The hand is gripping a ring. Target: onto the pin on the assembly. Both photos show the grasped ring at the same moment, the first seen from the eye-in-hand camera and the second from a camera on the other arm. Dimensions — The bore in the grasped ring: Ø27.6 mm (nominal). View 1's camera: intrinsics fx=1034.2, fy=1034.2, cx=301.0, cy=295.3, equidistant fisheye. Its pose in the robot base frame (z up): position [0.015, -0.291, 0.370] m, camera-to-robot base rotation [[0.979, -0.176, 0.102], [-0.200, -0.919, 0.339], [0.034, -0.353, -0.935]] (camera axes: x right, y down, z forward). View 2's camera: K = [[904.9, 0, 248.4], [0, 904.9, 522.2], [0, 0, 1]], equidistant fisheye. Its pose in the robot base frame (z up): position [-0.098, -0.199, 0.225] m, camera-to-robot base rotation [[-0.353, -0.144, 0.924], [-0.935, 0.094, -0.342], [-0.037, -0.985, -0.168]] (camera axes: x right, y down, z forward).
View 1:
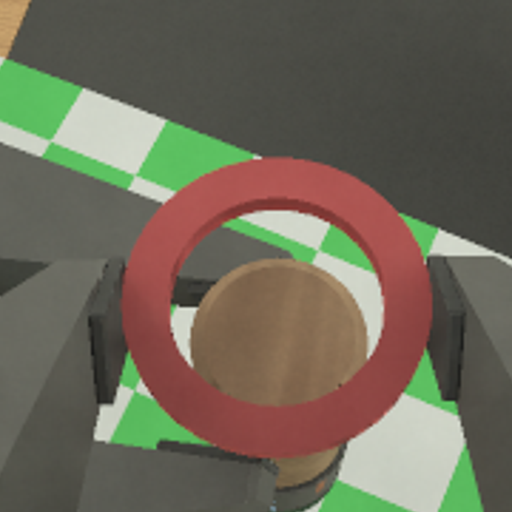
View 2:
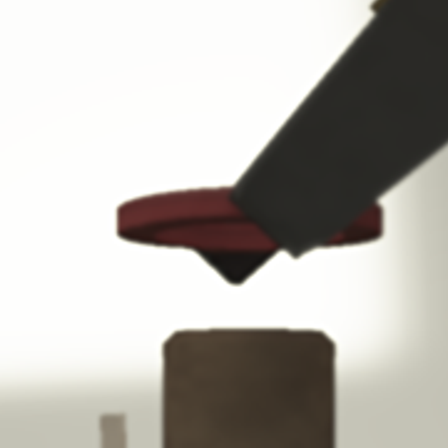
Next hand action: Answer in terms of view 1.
It's lined up and straight, so guide it straight on.
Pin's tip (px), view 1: (278, 338)
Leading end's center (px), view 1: (276, 308)
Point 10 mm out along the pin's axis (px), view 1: (278, 316)
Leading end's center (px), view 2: (249, 237)
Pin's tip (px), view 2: (248, 329)
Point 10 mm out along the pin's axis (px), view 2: (248, 261)
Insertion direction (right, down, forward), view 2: [0.00, 0.98, 0.18]
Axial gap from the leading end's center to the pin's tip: 13.6 mm
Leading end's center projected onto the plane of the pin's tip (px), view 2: (249, 328)
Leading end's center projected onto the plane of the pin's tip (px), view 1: (277, 338)
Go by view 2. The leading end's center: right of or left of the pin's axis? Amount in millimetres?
0.0 mm
